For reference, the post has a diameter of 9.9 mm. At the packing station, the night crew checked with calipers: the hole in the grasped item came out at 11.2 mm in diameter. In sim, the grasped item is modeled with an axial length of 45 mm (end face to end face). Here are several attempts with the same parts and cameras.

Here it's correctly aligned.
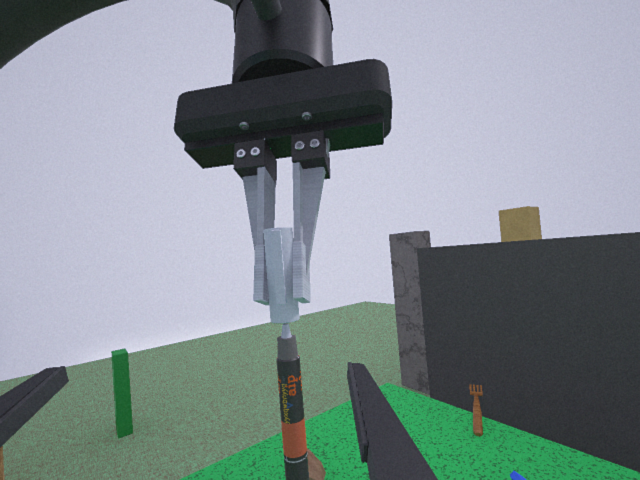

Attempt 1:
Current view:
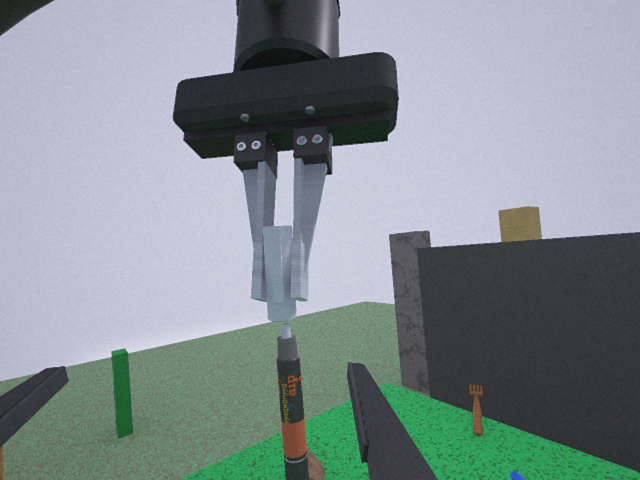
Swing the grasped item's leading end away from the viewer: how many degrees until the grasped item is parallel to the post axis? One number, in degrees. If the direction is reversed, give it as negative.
-3
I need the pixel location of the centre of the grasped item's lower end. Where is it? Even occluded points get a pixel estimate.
[282, 318]
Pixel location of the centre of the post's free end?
[285, 324]
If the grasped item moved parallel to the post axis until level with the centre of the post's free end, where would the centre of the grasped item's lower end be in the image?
[282, 323]

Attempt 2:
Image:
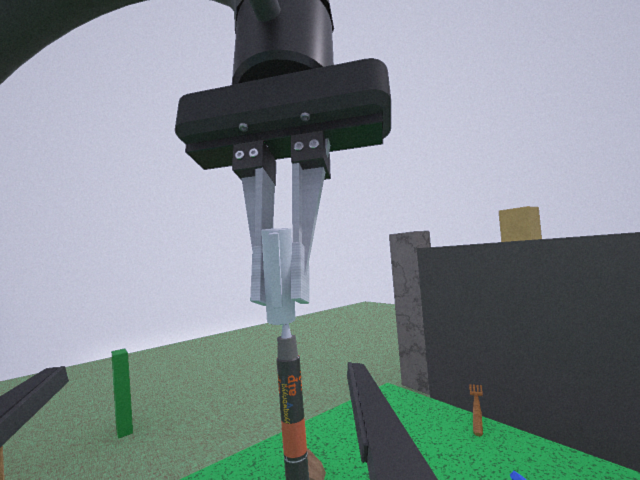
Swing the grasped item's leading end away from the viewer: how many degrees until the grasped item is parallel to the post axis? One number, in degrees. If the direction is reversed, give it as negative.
-9
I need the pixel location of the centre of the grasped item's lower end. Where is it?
[281, 320]
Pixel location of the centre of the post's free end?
[285, 324]
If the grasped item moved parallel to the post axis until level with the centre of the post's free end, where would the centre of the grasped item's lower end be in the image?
[281, 323]

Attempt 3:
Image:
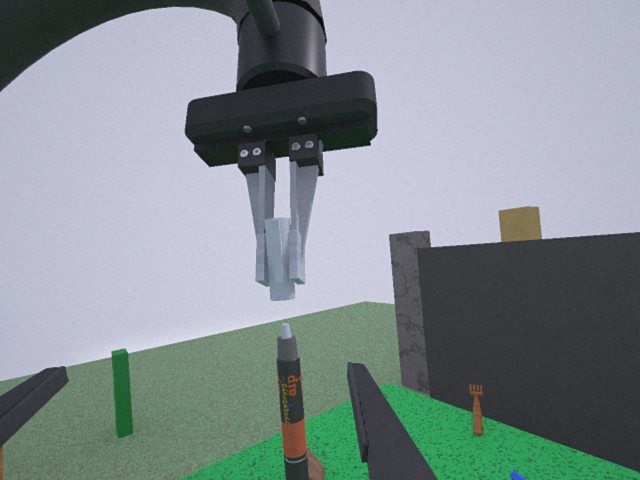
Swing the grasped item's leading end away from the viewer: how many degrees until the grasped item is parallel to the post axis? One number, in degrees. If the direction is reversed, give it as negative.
+2
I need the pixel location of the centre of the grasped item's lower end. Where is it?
[283, 299]
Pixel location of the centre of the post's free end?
[285, 324]
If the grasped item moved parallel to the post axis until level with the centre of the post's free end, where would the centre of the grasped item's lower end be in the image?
[284, 315]

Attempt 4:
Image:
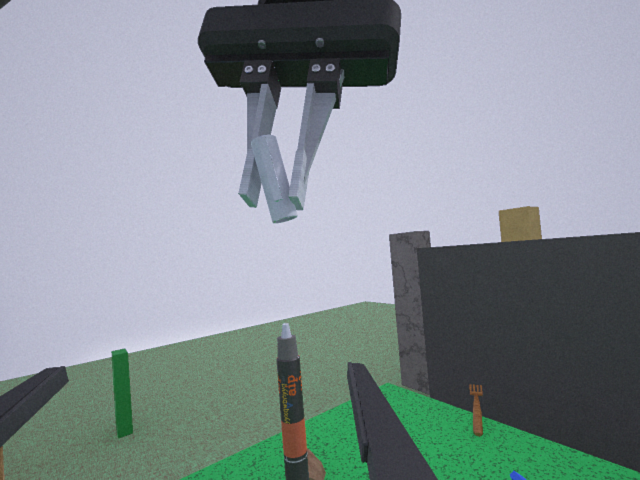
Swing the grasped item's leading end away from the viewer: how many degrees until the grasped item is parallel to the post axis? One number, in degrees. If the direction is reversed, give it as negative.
+3
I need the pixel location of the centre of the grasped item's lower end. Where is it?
[285, 219]
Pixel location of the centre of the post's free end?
[285, 324]
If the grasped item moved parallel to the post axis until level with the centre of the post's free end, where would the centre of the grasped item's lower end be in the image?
[293, 317]

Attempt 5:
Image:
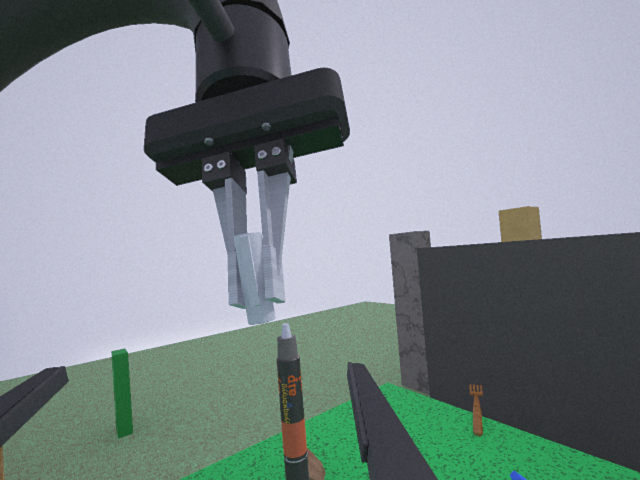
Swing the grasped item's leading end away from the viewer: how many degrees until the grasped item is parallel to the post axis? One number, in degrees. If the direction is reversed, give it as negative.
+2
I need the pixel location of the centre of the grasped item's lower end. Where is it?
[262, 321]
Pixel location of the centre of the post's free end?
[285, 324]
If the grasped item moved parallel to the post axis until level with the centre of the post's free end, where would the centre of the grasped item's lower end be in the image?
[262, 322]

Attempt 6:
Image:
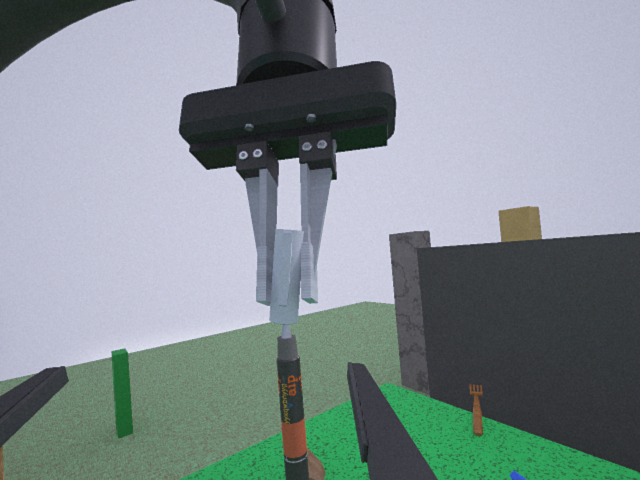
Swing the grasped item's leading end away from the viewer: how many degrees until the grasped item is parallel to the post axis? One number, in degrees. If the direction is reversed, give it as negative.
-3
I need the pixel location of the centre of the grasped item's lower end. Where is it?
[283, 320]
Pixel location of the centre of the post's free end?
[285, 324]
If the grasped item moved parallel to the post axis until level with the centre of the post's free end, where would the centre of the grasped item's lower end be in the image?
[283, 323]

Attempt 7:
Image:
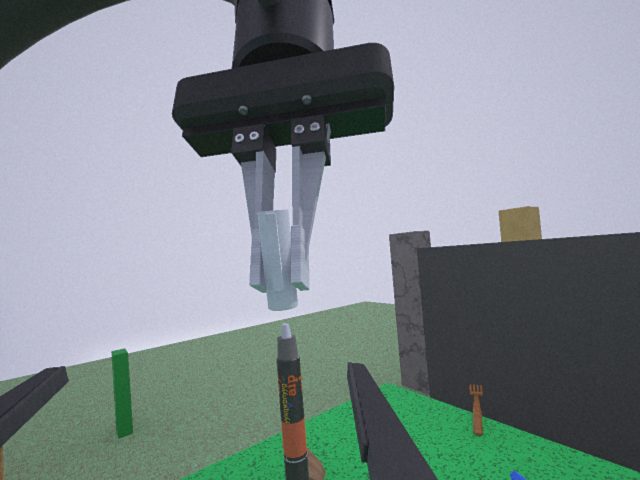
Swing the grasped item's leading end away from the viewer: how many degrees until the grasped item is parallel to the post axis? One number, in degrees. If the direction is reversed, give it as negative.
-6
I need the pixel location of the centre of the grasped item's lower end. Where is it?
[283, 306]
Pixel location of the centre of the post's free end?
[285, 324]
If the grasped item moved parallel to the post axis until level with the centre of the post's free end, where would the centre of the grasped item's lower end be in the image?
[284, 326]
